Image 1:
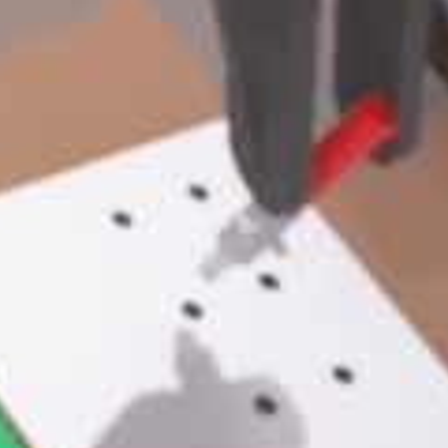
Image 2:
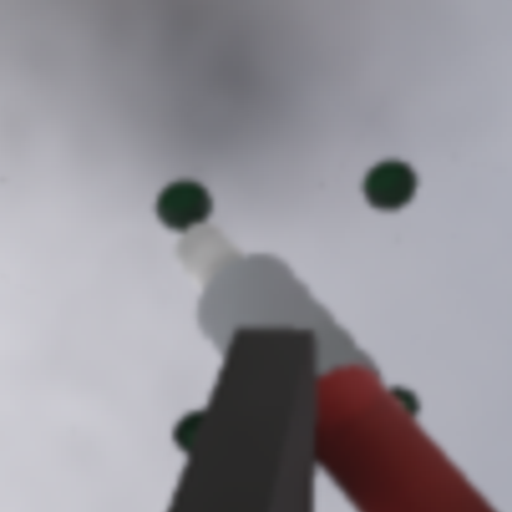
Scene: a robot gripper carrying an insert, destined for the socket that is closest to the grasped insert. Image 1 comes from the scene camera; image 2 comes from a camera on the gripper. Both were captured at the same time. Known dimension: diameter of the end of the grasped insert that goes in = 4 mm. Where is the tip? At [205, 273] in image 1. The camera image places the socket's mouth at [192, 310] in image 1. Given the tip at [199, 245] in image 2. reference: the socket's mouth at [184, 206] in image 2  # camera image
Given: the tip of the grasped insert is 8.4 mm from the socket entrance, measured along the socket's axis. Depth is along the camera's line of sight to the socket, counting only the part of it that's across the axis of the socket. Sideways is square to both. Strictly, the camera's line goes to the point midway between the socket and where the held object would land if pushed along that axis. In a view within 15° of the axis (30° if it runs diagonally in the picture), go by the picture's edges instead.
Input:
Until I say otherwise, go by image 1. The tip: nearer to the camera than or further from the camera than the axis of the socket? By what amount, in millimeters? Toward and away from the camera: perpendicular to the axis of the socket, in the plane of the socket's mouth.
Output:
Further, 0.4 mm

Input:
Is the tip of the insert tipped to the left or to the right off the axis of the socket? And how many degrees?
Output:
Left, 18 deg

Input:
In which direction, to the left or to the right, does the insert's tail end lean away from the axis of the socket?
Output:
Right

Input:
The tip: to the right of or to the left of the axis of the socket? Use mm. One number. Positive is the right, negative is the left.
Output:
-0.4

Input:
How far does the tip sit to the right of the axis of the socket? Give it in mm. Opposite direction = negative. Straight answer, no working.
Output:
-0.4
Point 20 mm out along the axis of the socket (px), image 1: [228, 229]
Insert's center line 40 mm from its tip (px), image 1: [363, 126]
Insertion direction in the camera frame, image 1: [-0.16, 0.74, 0.66]
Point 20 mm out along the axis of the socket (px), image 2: [219, 325]
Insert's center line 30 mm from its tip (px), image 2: [410, 494]
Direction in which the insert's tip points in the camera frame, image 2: [-0.49, -0.52, 0.70]
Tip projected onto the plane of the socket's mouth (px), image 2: [185, 199]
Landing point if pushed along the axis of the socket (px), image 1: [190, 307]

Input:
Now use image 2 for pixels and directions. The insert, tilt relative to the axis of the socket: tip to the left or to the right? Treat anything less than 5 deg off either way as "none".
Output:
Left

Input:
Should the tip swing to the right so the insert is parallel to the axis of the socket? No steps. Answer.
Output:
Yes

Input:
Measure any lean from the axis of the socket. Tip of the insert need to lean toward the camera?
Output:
No

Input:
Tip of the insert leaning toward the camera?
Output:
Yes
